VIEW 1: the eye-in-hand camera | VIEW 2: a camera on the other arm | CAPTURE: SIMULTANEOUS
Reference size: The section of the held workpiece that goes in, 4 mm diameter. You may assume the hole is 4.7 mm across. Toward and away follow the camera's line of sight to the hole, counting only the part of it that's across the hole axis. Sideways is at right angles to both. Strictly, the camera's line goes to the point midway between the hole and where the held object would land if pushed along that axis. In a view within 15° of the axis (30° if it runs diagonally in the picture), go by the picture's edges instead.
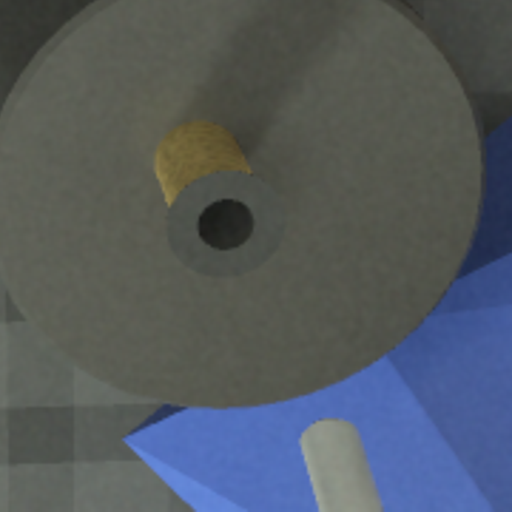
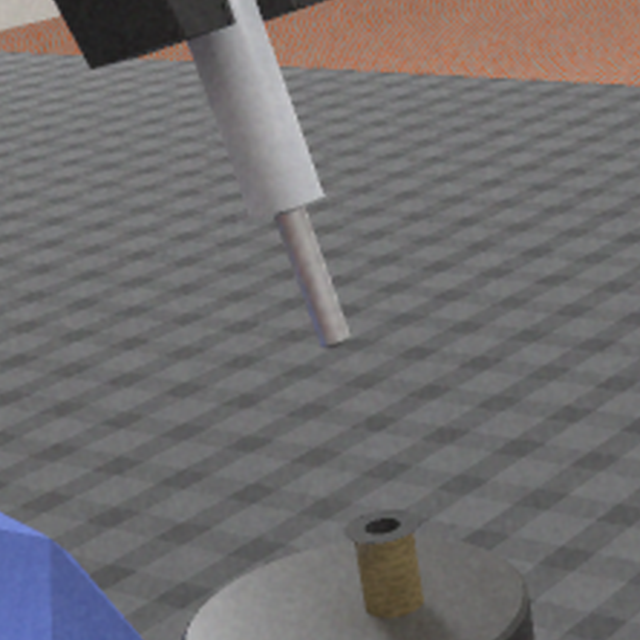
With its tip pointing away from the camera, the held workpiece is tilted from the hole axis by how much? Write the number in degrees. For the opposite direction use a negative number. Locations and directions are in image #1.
-14
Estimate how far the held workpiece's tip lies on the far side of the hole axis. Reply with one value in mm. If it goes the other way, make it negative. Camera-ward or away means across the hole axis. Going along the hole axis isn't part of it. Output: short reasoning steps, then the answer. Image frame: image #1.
Image #1: tip at (327, 431), hole at (225, 224)
Image #2: tip at (336, 345), hole at (382, 526)
Let g be the gap along the axis, d the offset away from image #1's camera, and s the offset to the right in image #1
s ≈ 0.7 mm
In image #1 it looks 15.0 mm out along the axis: 0.52 g + 0.85 d = 15.0
In image #2 it looks 23.2 mm out along the axis: 0.91 g + 0.15 d - 0.39 s = 23.2
Solving: g = 25.5 mm, d = 2.1 mm
=> 2.1
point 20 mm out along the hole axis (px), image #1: (287, 365)
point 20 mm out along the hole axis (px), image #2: (359, 383)
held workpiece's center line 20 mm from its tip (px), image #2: (282, 191)
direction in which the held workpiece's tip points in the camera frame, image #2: [0.28, 0.93, 0.24]
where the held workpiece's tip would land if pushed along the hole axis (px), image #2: (366, 529)
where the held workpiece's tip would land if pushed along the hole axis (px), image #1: (241, 240)
